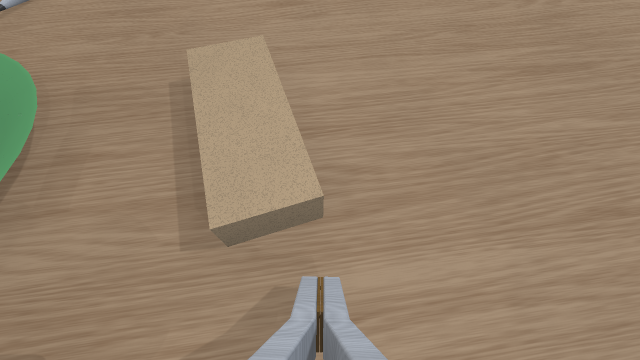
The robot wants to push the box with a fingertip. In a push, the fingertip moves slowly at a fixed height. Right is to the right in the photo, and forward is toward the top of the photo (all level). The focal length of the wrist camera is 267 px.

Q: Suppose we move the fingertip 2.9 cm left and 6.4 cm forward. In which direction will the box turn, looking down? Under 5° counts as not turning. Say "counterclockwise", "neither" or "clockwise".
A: neither

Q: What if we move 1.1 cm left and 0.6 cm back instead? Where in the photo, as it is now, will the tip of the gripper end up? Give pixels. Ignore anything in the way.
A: [296, 308]

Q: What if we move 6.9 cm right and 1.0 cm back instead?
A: [471, 318]

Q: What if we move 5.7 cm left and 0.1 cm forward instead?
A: [201, 291]

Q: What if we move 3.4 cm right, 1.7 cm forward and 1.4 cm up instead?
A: [394, 249]
